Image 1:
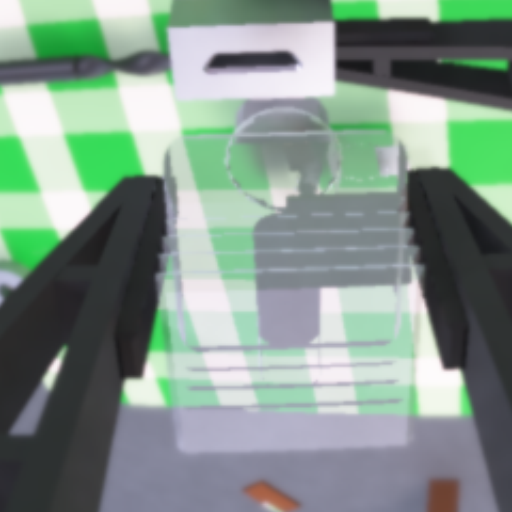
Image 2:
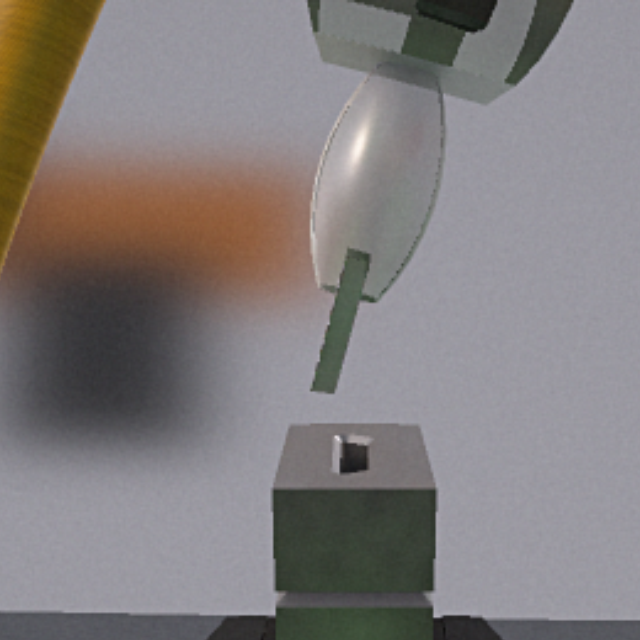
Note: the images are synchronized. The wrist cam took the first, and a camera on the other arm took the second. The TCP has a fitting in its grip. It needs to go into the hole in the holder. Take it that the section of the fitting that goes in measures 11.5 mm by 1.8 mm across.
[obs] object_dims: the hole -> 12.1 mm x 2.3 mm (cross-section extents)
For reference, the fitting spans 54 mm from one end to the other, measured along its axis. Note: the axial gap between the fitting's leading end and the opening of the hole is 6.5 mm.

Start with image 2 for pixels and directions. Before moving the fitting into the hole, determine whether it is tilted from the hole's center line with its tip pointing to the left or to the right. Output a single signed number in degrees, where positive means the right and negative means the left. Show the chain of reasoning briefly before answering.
Tip at (324, 380)
20 mm back along its center line: (394, 122)
If it were straight, that would be at (323, 113)
The difference has a component of 71.0 px to the right
At about 13.84 px/mm, that's 71.0 / 13.84 = 5.1 mm
Its back end leans asin(5.1 / 20) = 15° that way, so its tip points to the left
Answer: -15
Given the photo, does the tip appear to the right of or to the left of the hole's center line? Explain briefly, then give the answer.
Tip at (324, 380), hole at (354, 452)
Gap along the axis ≈ 6.5 mm
Pushed straight in, it lands at (325, 463)
Its miss has a component of 29.1 px to the left
Scale that way ≈ 12.75 px/mm
Offset = 29.1 / 12.75 = 2.3 mm
Answer: left
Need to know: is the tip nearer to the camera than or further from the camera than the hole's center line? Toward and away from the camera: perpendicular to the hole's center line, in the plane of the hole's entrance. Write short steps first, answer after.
Image 2: tip at (324, 380), hole at (354, 452)
Image 1: tip at (281, 104), hole at (252, 62)
Let g be the gap along the axis, d the offset away from image 2's camera, and s the offset to the right in image 2
s ≈ -2.3 mm
In image 2 it looks 5.5 mm out along the axis: 0.97 g + 0.24 d = 5.5
In image 1 it looks 3.7 mm across the axis (right is positive): -1.0 d - 0.07 s = 3.7
Solving: g = 6.5 mm, d = -3.5 mm
Answer: nearer
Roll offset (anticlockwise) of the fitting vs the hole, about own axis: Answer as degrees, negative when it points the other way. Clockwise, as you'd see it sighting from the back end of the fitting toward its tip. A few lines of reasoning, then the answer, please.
Across its tip, its midline runs from (313, 377) to (335, 383)
Matched to the hole, that would run from (313, 377) to (335, 383)
So it's rolled about 0°
Answer: 0
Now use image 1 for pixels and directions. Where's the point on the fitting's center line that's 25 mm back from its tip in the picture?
(285, 196)
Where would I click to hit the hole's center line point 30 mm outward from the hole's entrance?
(250, 221)
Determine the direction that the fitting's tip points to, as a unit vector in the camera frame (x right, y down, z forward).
[-0.04, -0.44, 0.90]
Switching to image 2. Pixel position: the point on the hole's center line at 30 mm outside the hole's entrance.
(354, 73)
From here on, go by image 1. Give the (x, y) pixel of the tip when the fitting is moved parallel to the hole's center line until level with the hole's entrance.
(280, 75)
